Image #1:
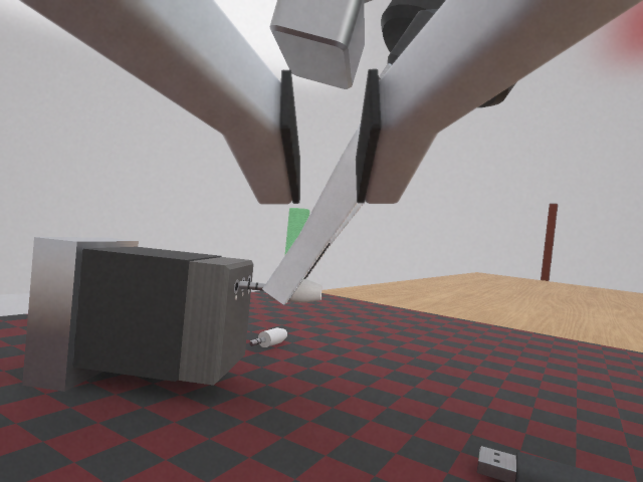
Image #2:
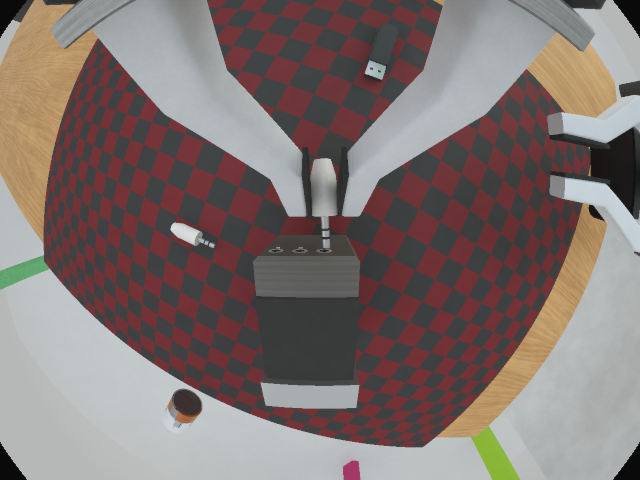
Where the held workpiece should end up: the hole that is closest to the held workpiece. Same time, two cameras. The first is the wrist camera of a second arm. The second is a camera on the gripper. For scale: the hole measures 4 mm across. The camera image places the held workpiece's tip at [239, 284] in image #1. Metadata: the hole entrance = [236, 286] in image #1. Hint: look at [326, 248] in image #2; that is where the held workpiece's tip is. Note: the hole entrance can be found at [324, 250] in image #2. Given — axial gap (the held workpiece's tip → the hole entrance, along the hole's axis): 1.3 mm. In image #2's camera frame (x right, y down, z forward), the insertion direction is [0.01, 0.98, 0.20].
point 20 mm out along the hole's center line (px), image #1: [280, 291]
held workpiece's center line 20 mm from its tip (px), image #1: [283, 288]
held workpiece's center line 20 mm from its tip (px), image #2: [324, 200]
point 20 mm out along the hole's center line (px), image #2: [324, 203]
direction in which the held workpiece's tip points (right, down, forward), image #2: [0.05, 0.98, 0.21]
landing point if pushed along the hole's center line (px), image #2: [326, 251]
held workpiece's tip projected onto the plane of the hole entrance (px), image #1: [236, 284]
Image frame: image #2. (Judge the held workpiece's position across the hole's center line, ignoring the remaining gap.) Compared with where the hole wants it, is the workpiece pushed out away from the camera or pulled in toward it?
Pulled in
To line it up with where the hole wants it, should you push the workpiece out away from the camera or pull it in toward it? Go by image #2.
Push out
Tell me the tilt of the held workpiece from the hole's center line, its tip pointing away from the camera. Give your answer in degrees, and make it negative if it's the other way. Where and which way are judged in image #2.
1
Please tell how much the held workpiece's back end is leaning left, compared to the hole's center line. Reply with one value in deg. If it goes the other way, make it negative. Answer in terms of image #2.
2
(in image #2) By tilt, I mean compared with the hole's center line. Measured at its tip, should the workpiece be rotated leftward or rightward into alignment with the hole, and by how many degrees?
Leftward, 2°
